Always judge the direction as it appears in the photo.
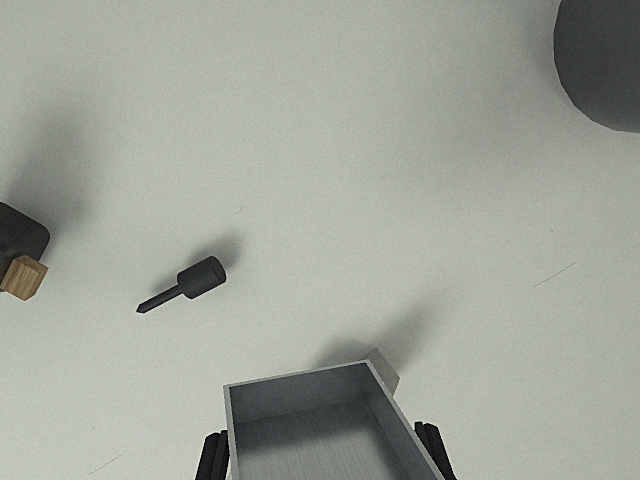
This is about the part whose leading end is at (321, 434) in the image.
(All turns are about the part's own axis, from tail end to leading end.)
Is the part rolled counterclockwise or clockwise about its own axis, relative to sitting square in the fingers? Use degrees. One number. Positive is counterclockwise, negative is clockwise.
+13
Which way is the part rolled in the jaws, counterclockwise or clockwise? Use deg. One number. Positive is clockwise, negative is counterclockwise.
-13
